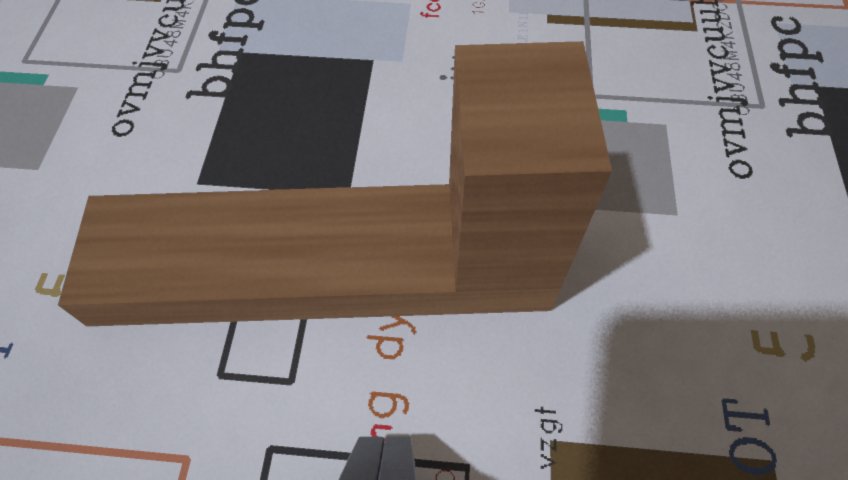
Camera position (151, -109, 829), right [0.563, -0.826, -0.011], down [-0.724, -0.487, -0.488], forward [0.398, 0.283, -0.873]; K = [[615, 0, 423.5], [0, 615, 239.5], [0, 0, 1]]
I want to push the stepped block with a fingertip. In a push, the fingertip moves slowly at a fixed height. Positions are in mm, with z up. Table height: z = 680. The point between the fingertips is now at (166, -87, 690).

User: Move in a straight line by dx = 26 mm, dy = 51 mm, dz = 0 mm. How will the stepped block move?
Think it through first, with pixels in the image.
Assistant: The push goes from (384, 457) to (282, 252).
In the image, it goes mostly up.
The center of mass is at (391, 225). Projected to the push's height, it's at (393, 245).
The push's line passes left of the center of mass.
Pushing up, left of the center of mass, turns it clockwise.
Answer: It slides, and turns clockwise by about 20° (seen from above).

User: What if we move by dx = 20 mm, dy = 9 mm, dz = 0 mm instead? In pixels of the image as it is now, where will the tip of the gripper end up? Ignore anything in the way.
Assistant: (403, 361)
